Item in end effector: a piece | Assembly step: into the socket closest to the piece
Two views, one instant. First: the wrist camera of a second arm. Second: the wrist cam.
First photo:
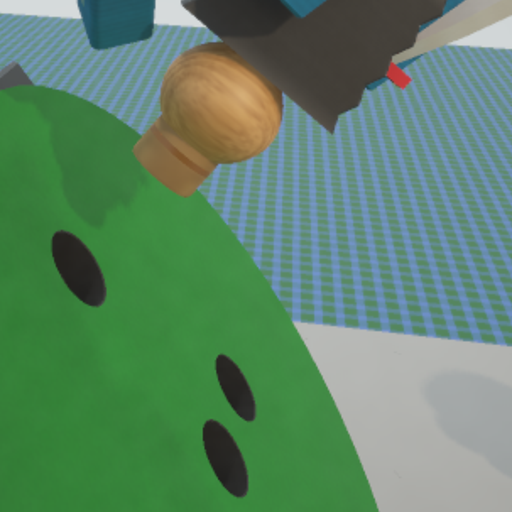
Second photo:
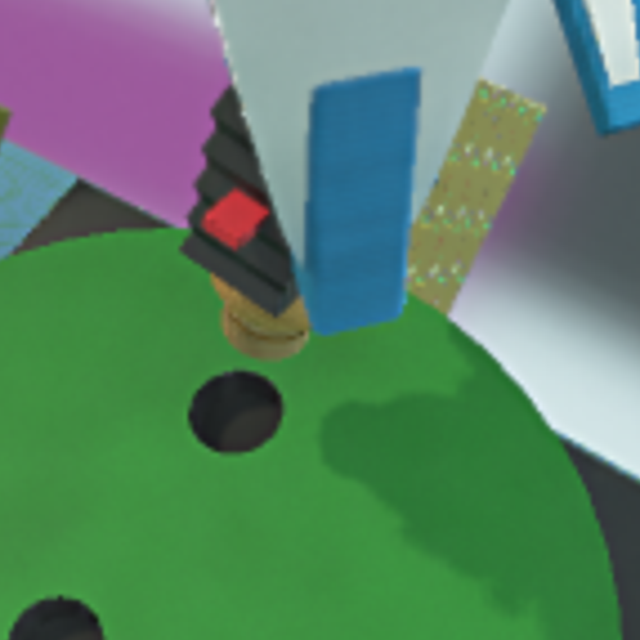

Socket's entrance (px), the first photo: [79, 268]
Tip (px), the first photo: [160, 173]
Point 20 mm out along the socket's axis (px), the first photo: [188, 203]
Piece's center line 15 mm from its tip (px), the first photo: [229, 94]
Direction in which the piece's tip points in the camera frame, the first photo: [-0.64, 0.73, 0.24]
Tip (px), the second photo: [264, 326]
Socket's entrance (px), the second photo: [236, 411]
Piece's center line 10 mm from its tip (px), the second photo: [280, 274]
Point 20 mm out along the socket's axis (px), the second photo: [212, 332]
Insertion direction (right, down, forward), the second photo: [0.06, 0.38, 0.92]
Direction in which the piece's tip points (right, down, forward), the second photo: [-0.24, 0.46, 0.86]
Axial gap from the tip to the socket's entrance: 17.9 mm
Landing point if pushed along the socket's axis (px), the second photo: [280, 397]
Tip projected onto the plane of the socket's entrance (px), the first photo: [66, 231]

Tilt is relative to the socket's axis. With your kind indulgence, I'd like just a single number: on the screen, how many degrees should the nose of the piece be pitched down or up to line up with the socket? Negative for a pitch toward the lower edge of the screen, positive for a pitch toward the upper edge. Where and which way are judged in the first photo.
+17.1°

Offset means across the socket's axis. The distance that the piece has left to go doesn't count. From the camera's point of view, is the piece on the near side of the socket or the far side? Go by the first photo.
The far side.

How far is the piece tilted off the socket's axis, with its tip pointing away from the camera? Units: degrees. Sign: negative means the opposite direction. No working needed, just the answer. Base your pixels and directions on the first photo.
-7.5

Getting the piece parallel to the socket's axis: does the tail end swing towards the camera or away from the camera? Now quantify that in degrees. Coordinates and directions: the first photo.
7.5 deg towards
